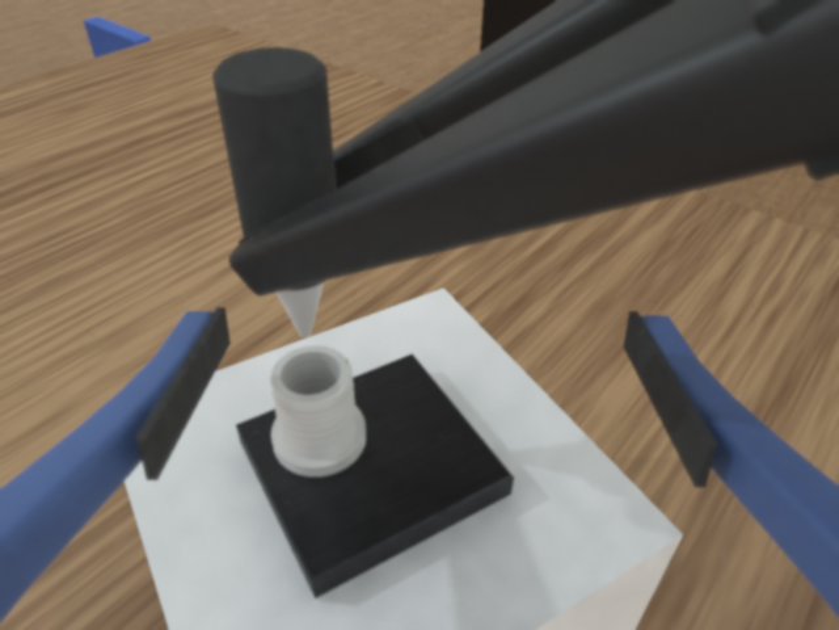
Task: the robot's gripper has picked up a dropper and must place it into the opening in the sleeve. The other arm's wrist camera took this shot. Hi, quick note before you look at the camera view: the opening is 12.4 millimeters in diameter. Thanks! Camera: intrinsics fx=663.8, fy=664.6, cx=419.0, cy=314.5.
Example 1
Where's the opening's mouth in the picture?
[310, 372]
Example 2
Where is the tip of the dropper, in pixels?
[305, 333]
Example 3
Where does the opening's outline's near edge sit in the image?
[313, 394]
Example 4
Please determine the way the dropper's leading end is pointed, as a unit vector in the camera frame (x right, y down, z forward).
[-0.01, 0.75, 0.66]
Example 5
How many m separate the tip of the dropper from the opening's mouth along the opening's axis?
0.0073 m
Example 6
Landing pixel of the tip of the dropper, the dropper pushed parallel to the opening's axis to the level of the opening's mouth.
[308, 359]
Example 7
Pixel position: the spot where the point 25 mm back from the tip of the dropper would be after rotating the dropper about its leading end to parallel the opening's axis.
[291, 230]
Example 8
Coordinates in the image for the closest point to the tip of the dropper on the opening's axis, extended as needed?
[307, 346]
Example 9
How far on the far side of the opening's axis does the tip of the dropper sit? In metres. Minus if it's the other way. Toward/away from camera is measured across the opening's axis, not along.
0.0040
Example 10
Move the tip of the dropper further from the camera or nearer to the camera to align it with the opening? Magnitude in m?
Nearer, 0.0040 m
